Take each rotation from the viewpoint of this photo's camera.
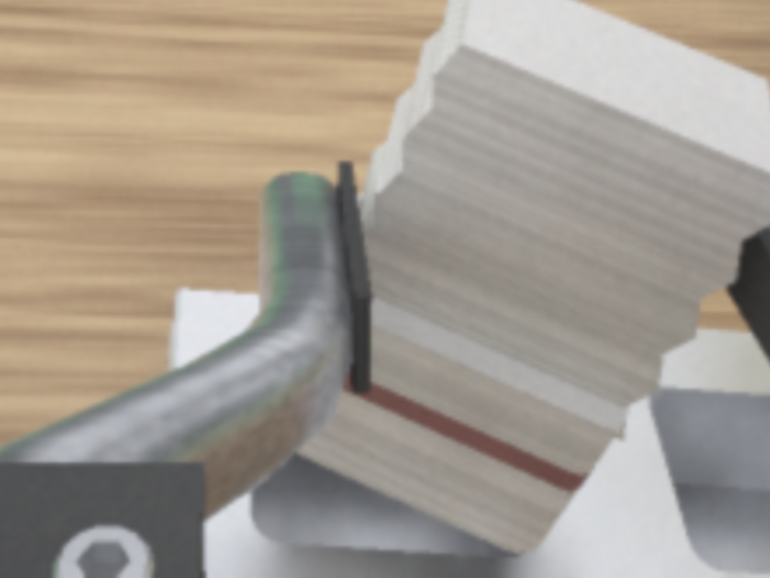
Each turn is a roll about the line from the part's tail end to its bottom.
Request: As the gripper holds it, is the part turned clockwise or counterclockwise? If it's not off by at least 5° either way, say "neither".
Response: clockwise
